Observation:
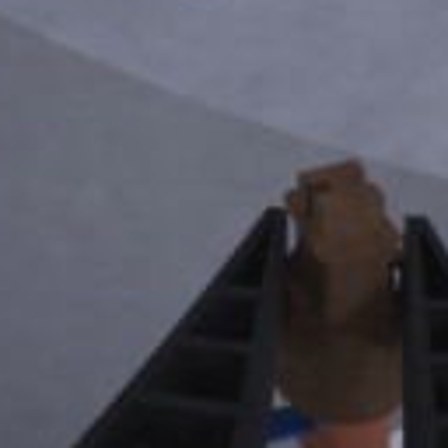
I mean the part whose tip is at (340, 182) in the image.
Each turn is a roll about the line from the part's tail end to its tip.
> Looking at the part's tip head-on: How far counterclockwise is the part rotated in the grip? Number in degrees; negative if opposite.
25
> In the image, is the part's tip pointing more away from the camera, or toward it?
toward
